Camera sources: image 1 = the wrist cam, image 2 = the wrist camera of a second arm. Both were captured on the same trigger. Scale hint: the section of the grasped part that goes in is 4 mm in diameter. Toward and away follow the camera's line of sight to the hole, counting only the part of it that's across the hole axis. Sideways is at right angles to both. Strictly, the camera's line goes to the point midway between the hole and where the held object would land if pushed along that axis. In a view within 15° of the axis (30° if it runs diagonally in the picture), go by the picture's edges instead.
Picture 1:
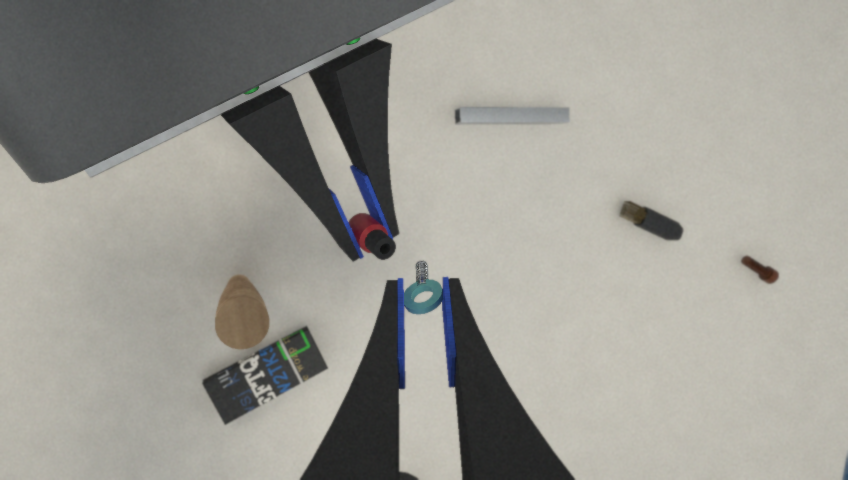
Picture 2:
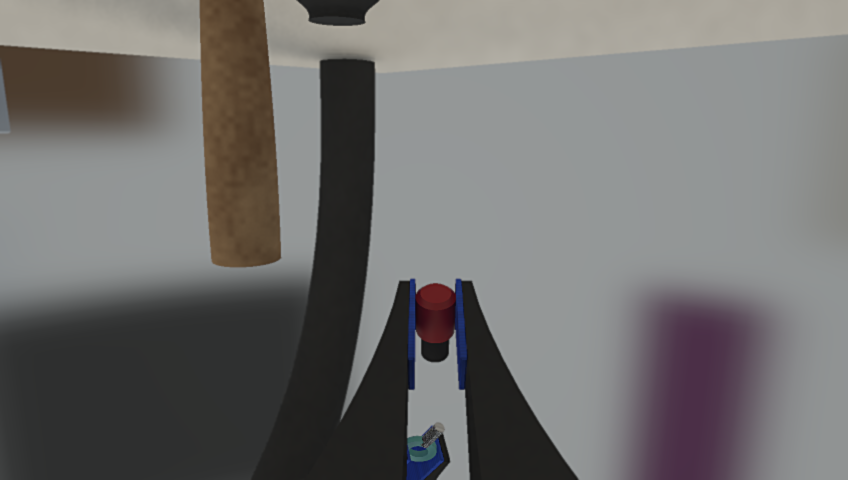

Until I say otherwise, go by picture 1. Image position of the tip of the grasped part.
[421, 264]
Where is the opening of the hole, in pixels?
[385, 248]
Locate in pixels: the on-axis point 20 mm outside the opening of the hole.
[410, 271]
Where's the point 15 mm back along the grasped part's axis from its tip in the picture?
[423, 297]
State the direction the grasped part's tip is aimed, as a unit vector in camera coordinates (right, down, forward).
[-0.04, -0.62, 0.79]
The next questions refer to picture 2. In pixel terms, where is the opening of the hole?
[434, 352]
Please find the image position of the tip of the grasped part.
[439, 427]
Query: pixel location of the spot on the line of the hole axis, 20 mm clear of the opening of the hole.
[434, 395]
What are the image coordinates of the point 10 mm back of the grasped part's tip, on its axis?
[425, 442]
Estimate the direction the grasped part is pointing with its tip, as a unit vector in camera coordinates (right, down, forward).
[0.49, -0.68, -0.54]
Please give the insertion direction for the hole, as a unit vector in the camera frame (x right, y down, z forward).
[0.00, -0.82, -0.57]
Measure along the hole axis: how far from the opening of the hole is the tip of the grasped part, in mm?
28.4 mm
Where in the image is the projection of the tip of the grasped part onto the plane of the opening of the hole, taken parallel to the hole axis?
[441, 367]
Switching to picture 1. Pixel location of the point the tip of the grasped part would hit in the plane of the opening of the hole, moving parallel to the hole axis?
[383, 232]
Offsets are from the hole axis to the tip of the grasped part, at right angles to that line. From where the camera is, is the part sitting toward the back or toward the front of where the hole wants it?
front
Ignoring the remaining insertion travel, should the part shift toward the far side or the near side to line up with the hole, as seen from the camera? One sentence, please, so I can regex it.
It should shift toward the far side.
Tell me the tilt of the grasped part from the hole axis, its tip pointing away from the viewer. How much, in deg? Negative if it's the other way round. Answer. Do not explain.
8
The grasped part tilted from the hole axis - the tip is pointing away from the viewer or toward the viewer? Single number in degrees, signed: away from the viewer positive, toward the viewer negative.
8
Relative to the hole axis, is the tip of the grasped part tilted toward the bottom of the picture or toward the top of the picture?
up
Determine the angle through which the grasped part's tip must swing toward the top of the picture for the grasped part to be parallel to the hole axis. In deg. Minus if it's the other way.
-29
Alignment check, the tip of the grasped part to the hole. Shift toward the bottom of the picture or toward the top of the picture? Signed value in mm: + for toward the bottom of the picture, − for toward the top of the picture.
4.0
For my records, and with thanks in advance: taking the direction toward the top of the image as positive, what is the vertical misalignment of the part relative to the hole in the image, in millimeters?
+4.0 mm
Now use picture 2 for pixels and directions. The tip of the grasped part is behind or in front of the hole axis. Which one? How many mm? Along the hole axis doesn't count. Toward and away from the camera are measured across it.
6.3 mm in front
